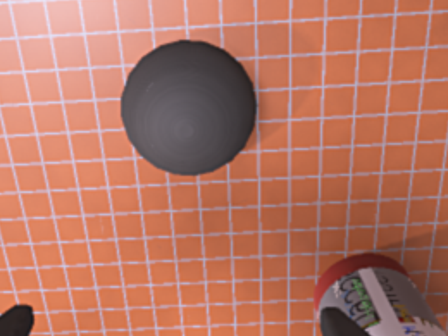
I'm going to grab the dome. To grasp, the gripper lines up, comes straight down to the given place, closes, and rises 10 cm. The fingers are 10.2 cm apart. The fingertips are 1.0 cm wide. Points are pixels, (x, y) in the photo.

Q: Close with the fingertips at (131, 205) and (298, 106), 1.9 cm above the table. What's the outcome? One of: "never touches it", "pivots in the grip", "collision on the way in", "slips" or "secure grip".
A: slips
